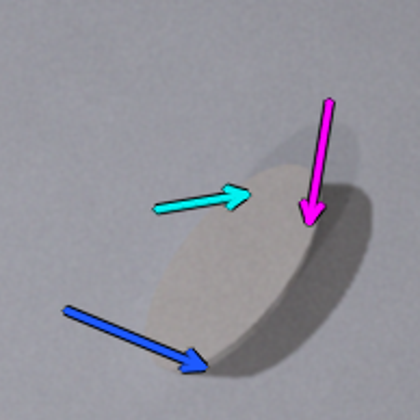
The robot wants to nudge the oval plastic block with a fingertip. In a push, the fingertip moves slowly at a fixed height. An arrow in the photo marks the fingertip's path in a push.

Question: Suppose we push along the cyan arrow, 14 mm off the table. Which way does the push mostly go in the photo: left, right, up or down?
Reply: right

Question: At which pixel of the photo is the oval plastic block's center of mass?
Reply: [235, 269]

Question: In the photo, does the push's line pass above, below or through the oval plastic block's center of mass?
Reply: Above it

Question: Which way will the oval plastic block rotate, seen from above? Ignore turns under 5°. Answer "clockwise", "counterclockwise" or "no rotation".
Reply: clockwise
